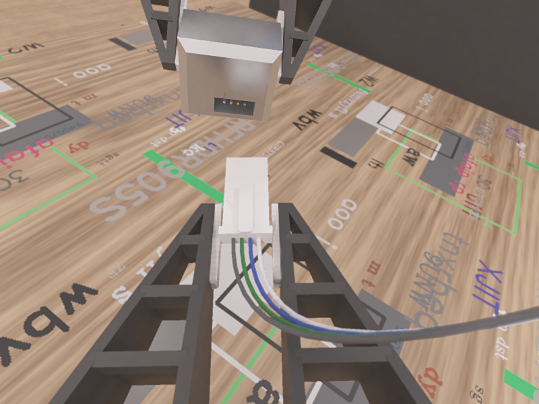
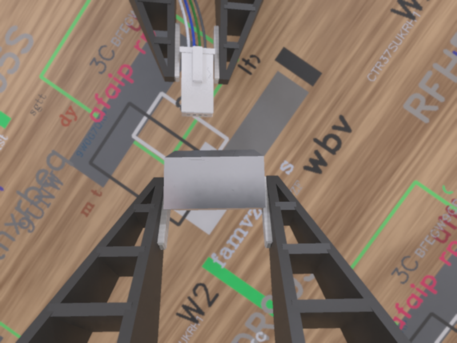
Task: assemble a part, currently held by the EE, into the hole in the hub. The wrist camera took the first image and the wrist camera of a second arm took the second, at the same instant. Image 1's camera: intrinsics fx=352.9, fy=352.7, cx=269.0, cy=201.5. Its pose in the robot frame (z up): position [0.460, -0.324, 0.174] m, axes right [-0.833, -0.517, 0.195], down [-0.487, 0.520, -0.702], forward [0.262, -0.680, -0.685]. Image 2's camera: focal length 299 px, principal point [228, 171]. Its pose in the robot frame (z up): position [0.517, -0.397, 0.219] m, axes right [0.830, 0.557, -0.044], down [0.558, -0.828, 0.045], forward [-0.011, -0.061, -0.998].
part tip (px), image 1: [247, 162]
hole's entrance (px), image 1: [234, 106]
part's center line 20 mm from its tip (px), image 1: [246, 224]
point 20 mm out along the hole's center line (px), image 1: [231, 158]
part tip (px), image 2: [197, 115]
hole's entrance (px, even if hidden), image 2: [209, 160]
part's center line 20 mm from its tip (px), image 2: [197, 61]
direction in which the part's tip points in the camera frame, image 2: [0.02, 0.99, -0.14]
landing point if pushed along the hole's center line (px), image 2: [197, 162]
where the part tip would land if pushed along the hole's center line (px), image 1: [248, 119]
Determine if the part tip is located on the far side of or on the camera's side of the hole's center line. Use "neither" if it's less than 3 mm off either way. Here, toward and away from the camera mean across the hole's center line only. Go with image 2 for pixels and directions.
far side
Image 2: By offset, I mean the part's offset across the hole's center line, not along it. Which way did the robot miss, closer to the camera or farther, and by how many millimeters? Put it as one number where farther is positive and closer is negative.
+4.7 mm
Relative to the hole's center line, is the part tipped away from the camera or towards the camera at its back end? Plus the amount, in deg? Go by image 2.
0°
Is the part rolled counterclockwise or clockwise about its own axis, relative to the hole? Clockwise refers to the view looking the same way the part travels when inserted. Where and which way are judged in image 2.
counterclockwise
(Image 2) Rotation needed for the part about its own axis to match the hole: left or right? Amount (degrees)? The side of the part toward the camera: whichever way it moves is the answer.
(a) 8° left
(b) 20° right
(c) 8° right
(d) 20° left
a
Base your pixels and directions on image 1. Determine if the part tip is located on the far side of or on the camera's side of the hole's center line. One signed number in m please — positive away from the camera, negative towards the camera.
0.0046
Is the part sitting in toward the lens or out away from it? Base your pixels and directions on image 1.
out
